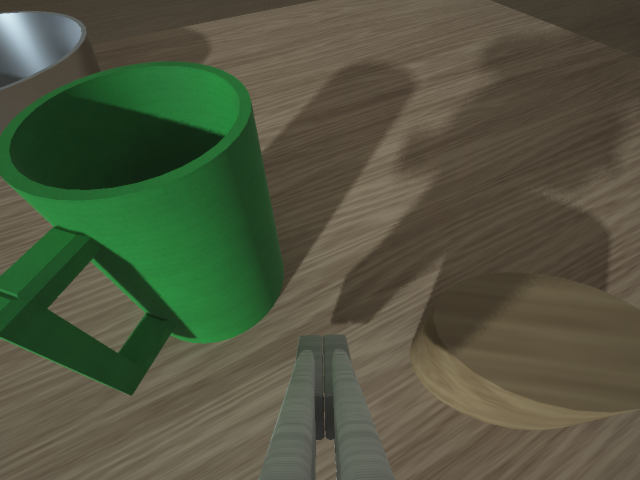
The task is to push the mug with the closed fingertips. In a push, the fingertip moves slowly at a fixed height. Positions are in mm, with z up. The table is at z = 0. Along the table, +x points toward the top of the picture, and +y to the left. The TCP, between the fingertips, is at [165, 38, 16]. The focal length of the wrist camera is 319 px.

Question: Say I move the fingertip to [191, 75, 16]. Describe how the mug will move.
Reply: It slides along with almost no turn.

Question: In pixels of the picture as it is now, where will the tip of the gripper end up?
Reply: [239, 295]

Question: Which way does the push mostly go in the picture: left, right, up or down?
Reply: left

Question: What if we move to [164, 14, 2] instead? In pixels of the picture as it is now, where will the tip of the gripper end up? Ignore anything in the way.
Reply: [376, 363]
